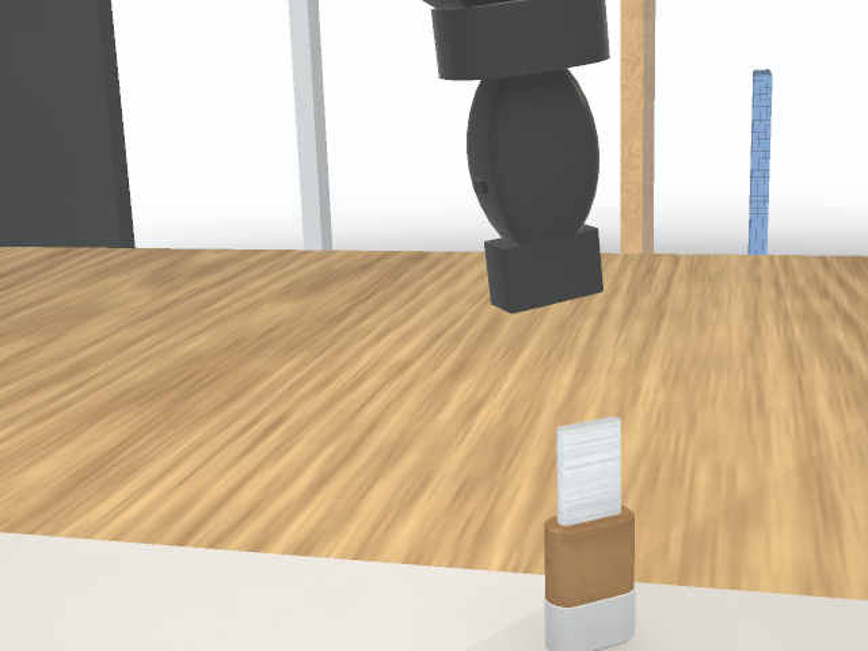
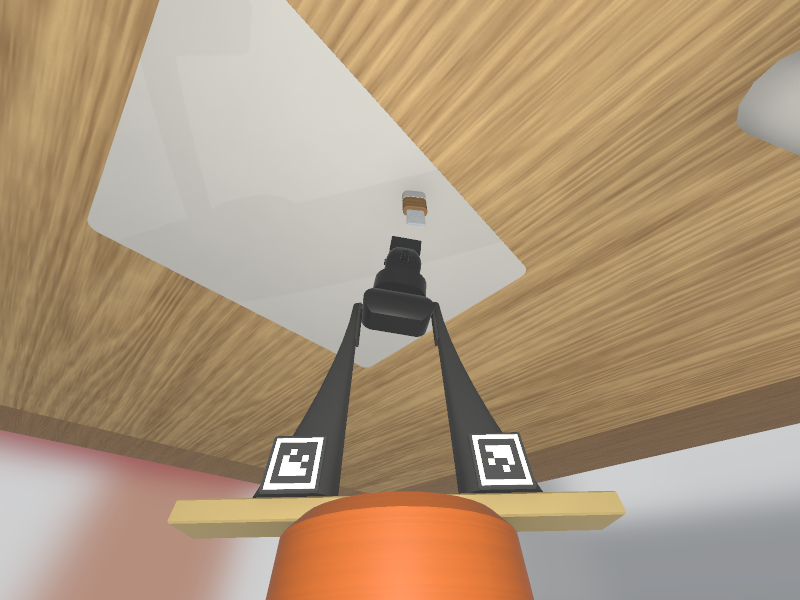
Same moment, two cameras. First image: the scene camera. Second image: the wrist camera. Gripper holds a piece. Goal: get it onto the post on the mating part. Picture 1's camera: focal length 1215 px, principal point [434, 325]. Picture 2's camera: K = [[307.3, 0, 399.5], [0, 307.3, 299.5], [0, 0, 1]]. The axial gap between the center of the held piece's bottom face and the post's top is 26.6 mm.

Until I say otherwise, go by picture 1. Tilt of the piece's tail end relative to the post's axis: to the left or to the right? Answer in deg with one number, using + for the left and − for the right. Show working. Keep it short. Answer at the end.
Leading end at [547, 298]
50 mm back along its center line: [520, 32]
If it were straight, that would be at [543, 30]
The difference has a component of 23.0 px to the left
At about 5.54 px/mm, that's 23.0 / 5.54 = 4.2 mm
Its tail end leans asin(4.2 / 50) = 5° that way, so its leading end points to the right
=> 5
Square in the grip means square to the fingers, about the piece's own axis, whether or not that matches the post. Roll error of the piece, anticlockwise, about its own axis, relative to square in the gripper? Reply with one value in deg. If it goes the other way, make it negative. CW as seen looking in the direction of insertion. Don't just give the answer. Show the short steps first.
Across its leading end, its midline runs from [500, 309] to [593, 287]
Square in the fingers, that would run from [504, 311] to [588, 286]
So it's rolled about 8° clockwise
=> -8
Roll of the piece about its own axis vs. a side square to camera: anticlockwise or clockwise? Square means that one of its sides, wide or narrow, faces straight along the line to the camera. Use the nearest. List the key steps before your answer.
Across its leading end, its midline runs from [500, 309] to [593, 287]
Square to the camera, that would run from [495, 303] to [600, 293]
So it's rolled about 26° anticlockwise
=> Anticlockwise
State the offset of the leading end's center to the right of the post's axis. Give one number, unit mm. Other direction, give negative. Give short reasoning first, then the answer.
Leading end at [547, 298], post at [589, 424]
Gap along the axis ≈ 26.6 mm
Pushed straight on, it lands at [549, 430]
Its miss has a component of 40.0 px to the left
Scale that way ≈ 5.08 px/mm
Offset = 40.0 / 5.08 = 7.9 mm
=> -7.9
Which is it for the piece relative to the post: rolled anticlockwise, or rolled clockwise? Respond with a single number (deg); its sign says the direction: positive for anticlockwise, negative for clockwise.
-2
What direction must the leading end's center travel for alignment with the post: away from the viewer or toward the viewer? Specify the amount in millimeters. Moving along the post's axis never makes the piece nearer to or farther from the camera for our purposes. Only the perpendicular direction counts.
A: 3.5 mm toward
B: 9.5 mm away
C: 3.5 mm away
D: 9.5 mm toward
C
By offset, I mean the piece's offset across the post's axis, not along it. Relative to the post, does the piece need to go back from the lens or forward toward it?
Back from the lens, 3.5 mm.
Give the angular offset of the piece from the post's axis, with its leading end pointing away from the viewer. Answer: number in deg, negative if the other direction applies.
3
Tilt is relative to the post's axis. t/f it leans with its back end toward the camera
true
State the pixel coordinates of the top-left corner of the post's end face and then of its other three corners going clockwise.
[554, 427], [614, 416], [623, 420], [562, 432]
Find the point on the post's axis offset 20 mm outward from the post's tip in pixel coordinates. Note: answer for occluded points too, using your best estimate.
[588, 327]
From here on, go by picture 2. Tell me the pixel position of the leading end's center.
[405, 243]
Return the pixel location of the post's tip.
[416, 225]
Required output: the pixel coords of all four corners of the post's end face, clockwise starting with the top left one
[407, 222], [425, 224], [425, 228], [406, 226]
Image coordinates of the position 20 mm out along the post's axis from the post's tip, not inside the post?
[417, 240]
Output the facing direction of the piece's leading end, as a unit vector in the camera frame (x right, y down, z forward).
[0.09, -0.70, 0.71]
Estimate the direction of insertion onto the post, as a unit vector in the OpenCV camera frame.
[-0.01, -0.70, 0.71]
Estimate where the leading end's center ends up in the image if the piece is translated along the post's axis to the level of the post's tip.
[405, 223]
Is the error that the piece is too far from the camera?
No
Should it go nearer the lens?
No
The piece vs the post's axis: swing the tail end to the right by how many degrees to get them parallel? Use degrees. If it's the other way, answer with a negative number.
6
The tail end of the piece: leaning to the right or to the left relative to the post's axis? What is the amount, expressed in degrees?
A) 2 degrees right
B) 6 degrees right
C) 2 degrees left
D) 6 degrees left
D
